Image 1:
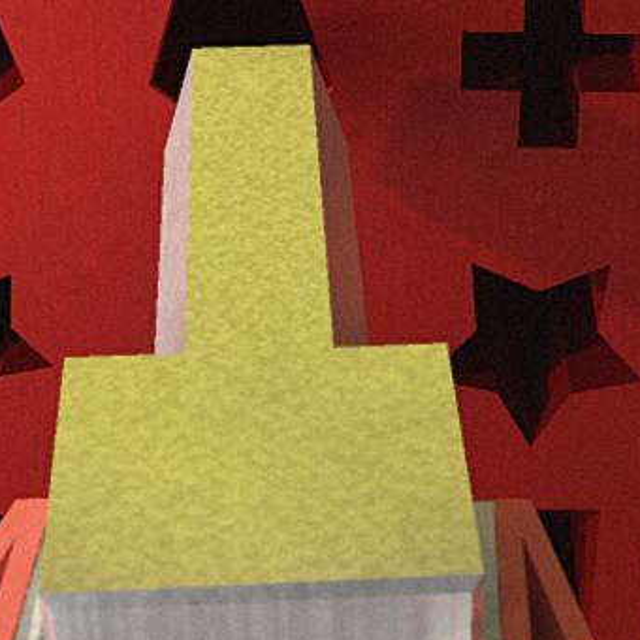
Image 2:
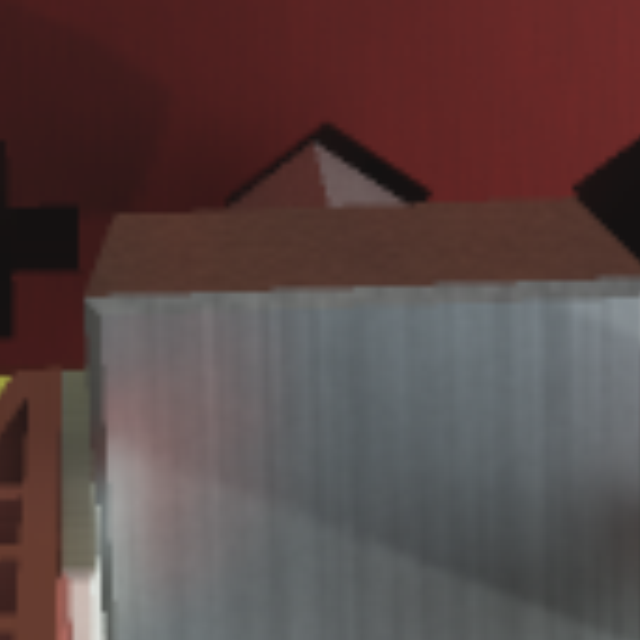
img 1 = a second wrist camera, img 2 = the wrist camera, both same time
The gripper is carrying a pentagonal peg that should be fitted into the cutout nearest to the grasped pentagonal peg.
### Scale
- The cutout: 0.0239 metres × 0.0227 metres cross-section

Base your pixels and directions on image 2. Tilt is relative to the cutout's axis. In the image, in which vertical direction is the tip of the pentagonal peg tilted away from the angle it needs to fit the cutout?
Down
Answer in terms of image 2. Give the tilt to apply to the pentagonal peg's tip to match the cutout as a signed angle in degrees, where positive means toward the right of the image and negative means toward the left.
-5°
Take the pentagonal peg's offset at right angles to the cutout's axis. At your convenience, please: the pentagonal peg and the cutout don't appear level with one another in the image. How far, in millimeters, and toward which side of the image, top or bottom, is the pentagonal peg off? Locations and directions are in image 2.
Toward the top, 1.5 mm
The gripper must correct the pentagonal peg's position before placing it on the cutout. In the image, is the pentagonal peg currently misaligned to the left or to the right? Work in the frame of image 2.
To the left
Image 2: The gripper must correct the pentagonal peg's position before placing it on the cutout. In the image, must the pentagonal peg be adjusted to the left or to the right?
To the right
